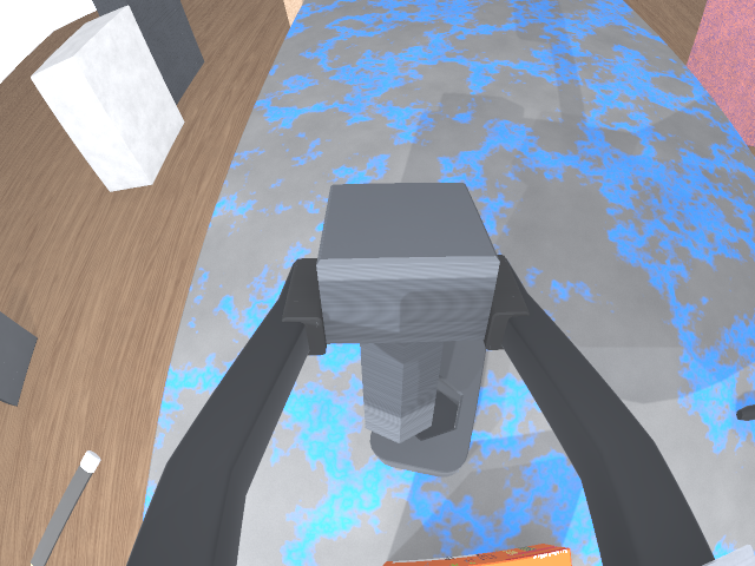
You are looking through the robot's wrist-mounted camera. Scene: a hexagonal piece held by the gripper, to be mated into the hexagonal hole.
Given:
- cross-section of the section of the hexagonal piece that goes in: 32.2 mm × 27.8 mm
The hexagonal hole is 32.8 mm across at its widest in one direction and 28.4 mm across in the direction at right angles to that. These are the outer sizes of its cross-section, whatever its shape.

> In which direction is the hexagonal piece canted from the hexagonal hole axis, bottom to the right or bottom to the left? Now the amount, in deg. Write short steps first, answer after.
Bottom at [397, 412]
50 mm back along its center line: [400, 330]
If it were straight, that would be at [387, 374]
The difference has a component of 13.1 px to the right
At about 2.97 px/mm, that's 13.1 / 2.97 = 4.4 mm
Its upper end leans asin(4.4 / 50) = 5° that way, so its bottom points to the left
Final answer: 5 degrees left

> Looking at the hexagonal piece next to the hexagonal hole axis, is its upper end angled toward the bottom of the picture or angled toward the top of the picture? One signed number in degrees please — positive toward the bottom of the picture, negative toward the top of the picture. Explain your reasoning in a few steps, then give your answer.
Bottom at [397, 412]
50 mm back along its center line: [400, 330]
If it were straight, that would be at [387, 374]
The difference has a component of 47.7 px toward the top of the picture
At about 2.74 px/mm, that's 47.7 / 2.74 = 17.4 mm
Its upper end leans asin(17.4 / 50) = 20° that way, so its bottom points toward the bottom of the picture
Final answer: -20

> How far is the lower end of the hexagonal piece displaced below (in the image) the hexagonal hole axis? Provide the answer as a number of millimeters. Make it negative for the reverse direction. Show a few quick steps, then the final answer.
Bottom at [397, 412], hexagonal hole at [428, 405]
Gap along the axis ≈ 17.1 mm
Pushed straight in, it lands at [399, 420]
Its miss has a component of 13.6 px toward the bottom of the picture
Scale that way ≈ 2.02 px/mm
Offset = 13.6 / 2.02 = 6.7 mm
Final answer: 6.7

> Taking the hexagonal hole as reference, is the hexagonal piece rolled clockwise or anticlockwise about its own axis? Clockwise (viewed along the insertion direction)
Anticlockwise

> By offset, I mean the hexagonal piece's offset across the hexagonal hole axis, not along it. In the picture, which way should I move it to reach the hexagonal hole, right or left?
right

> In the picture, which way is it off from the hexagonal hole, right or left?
left

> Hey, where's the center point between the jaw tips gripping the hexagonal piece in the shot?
[401, 274]

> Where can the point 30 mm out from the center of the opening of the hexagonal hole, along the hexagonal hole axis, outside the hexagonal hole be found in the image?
[429, 387]
